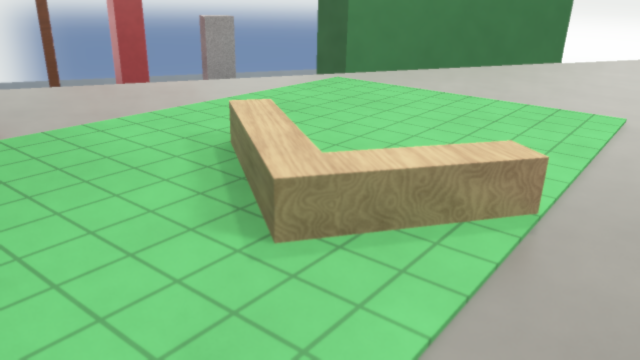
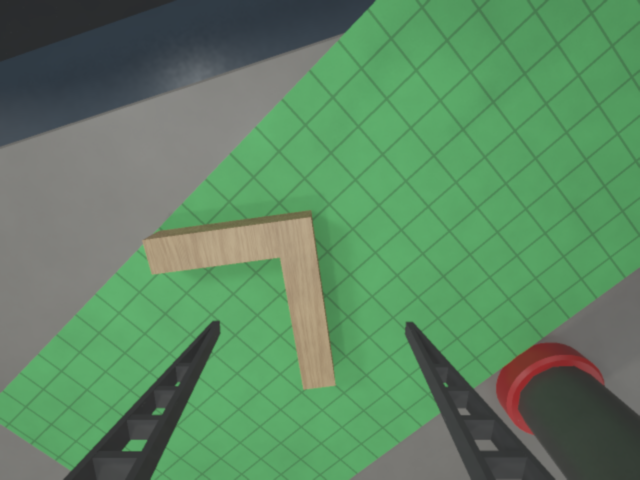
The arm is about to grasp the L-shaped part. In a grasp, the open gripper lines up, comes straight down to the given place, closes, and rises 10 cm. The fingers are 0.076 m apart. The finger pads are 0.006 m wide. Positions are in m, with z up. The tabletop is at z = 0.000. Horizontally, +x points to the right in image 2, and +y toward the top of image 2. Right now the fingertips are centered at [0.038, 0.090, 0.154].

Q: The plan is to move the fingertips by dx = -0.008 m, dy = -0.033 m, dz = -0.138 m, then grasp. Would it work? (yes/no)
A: yes

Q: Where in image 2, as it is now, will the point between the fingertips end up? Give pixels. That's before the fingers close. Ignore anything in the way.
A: [303, 276]

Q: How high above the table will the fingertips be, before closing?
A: 0.016 m

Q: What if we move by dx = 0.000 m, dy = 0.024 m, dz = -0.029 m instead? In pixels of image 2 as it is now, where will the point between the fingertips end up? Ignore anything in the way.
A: [313, 250]

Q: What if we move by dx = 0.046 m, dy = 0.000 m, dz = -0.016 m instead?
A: [412, 308]
